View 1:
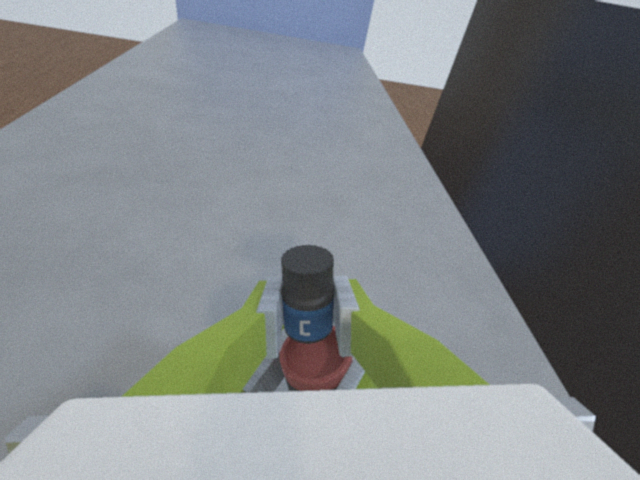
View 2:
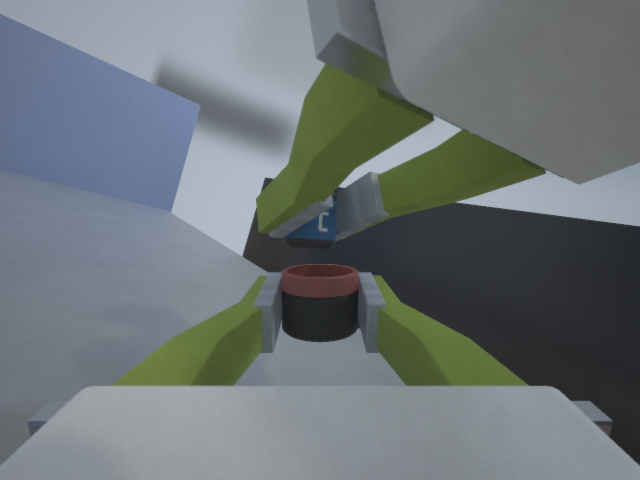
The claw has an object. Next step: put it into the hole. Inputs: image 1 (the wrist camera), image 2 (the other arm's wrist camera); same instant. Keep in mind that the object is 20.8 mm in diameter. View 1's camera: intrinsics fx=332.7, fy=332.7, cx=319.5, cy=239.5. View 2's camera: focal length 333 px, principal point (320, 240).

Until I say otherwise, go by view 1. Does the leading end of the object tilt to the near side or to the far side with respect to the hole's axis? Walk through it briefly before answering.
If it were straight, the object would be seen about 42° from end-on
It's seen about 45° from end-on
Its back end leans 45 - 42 = 3° to the far side, so its leading end points to the near side
So: Near side
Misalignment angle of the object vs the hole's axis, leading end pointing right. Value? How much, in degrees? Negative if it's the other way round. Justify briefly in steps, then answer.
Leading end at (308, 328)
30 mm back along its center line: (307, 270)
If it were straight, that would be at (297, 274)
The difference has a component of 10.4 px right
At about 2.65 px/mm, that's 10.4 / 2.65 = 3.9 mm
Its back end leans asin(3.9 / 30) = 7° that way, so its leading end points left
So: -7
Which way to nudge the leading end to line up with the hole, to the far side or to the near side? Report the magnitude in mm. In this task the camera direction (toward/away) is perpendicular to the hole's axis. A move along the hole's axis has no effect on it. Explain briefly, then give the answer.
View 1: leading end at (308, 328), hole at (315, 350)
View 2: leading end at (309, 248), hole at (319, 270)
Let g be the gap along the axis, d the offset away from view 1's camera, and s the offset to the right in view 1
s ≈ -1.0 mm
In view 1 it looks 9.3 mm out along the axis: 0.61 g + 0.79 d = 9.3
In view 2 it looks 9.1 mm out along the axis: 0.98 g + 0.14 d + 0.13 s = 9.1
Solving: g = 8.7 mm, d = 5.1 mm
So: 5.1 mm to the near side
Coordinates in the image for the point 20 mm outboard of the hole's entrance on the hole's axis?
(309, 318)
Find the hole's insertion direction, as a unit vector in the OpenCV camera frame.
[0.11, 0.82, 0.56]
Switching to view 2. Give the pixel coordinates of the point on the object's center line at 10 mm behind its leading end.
(311, 223)
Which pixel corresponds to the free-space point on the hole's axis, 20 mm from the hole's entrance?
(319, 220)
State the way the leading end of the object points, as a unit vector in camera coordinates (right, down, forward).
[-0.06, 1.00, -0.03]
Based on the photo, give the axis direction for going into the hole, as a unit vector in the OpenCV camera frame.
[0.00, 1.00, 0.10]
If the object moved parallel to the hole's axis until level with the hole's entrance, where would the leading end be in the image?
(309, 268)
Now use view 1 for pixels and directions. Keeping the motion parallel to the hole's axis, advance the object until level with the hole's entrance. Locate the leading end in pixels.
(311, 341)
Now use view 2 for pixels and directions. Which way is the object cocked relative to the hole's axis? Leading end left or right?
Left
